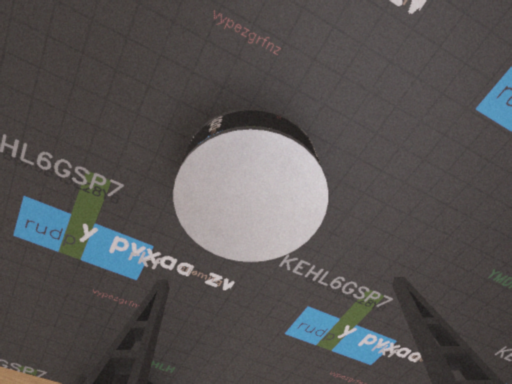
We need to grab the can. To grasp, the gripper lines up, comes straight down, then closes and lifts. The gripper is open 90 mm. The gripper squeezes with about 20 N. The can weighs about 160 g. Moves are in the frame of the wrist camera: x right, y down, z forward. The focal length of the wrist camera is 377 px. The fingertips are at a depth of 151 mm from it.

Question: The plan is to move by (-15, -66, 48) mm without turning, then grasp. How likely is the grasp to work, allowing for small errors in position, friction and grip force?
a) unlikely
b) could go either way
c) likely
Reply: a

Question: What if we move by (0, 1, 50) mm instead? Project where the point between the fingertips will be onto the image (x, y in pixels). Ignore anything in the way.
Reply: (274, 261)

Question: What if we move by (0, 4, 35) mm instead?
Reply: (276, 273)

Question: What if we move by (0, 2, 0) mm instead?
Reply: (281, 286)

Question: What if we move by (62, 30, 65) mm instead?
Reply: (381, 307)

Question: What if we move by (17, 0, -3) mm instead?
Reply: (325, 284)

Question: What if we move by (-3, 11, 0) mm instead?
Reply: (274, 309)

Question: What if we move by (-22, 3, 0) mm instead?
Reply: (226, 290)
